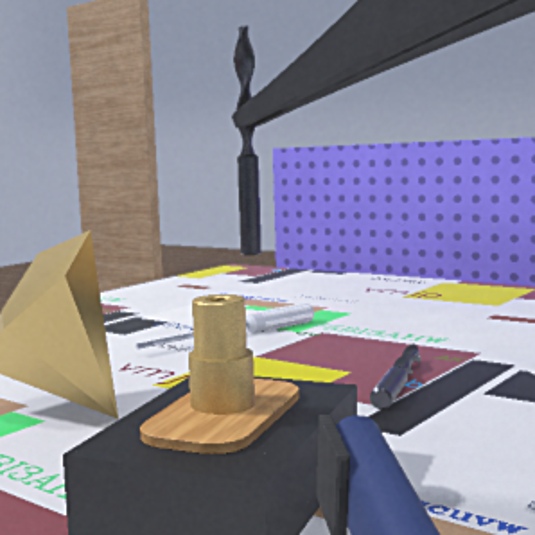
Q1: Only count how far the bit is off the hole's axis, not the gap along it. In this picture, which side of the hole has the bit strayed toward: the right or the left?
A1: It has strayed toward the right.

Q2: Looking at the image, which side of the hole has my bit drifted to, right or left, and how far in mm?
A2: Right, 11.1 mm

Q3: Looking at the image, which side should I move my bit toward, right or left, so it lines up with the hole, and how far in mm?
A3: Left, 11.1 mm
